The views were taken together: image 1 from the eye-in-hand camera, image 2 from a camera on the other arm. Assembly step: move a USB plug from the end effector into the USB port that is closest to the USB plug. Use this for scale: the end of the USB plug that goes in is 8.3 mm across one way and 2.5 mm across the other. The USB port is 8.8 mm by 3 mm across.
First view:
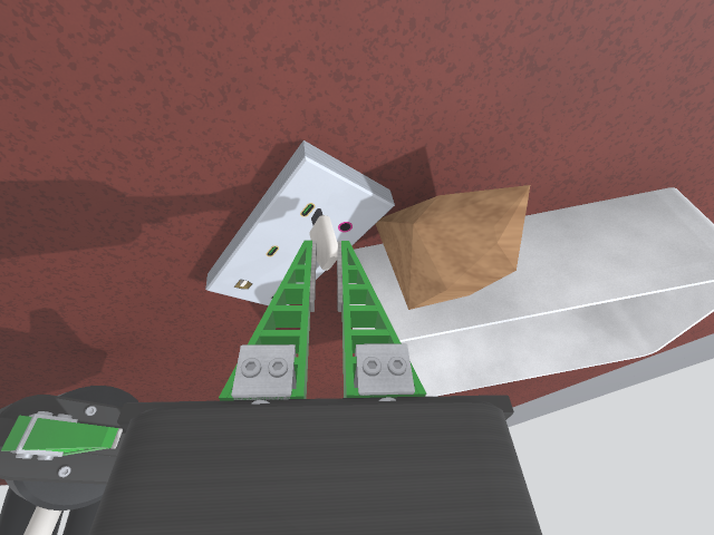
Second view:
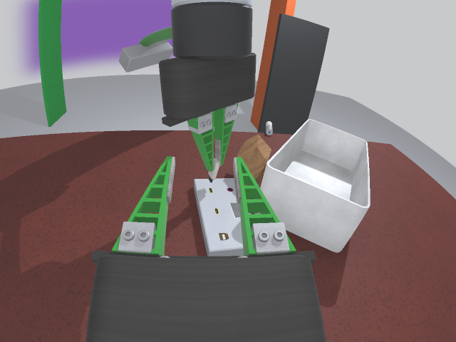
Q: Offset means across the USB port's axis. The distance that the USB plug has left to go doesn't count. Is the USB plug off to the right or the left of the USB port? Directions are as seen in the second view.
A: It's off to the left.
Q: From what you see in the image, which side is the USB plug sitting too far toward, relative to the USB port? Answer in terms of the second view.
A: The left
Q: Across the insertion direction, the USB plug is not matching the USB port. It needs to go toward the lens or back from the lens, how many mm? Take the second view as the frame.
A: Toward the lens, 6.5 mm.
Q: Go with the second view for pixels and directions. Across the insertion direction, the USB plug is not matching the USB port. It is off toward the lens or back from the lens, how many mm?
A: Back from the lens, 6.5 mm.
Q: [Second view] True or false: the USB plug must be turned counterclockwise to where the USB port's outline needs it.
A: False
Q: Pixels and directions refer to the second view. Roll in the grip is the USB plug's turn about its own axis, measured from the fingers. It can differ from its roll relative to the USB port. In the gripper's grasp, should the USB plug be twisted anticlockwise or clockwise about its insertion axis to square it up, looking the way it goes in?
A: Anticlockwise
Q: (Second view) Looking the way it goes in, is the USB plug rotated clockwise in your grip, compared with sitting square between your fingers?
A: Yes
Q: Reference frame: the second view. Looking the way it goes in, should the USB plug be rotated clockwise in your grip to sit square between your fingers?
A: No
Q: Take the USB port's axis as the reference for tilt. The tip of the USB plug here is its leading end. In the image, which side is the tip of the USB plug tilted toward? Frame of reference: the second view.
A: Left
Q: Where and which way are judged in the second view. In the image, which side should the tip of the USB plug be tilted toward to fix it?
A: Right
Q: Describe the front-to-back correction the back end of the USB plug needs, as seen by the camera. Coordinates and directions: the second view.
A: Leaning toward the camera
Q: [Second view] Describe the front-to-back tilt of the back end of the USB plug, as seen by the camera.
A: Leaning away from the camera
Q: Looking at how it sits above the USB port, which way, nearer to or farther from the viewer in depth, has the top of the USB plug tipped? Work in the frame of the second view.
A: Away from the viewer
